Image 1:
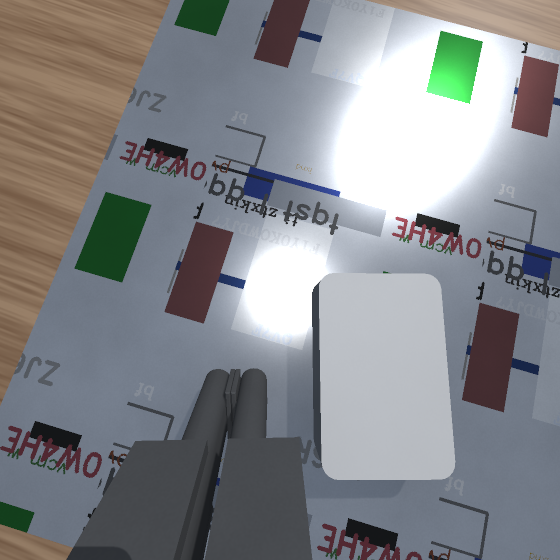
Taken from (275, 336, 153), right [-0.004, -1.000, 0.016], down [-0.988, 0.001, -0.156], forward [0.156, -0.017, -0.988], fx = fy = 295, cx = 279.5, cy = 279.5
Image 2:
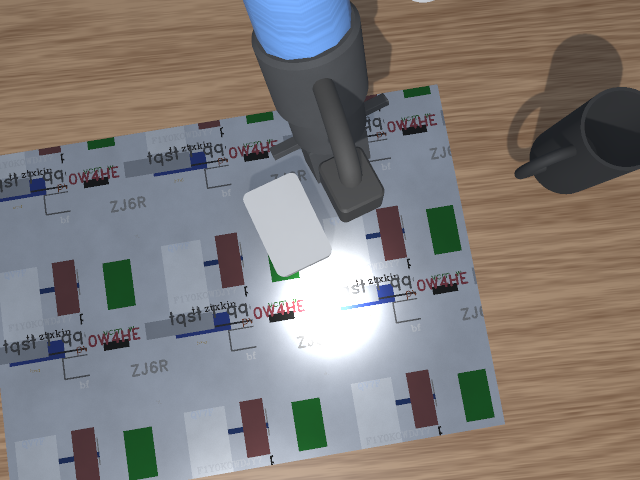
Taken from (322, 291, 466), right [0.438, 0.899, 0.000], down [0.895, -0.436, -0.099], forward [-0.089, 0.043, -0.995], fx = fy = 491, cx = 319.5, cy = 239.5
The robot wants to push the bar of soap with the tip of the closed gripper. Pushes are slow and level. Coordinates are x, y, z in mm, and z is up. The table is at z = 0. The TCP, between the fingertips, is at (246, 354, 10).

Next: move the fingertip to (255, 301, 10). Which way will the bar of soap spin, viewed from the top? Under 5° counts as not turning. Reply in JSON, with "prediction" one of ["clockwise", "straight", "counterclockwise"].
{"prediction": "straight"}

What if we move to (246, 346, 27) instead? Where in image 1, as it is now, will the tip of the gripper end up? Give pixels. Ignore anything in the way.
(249, 399)

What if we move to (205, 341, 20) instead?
(262, 499)
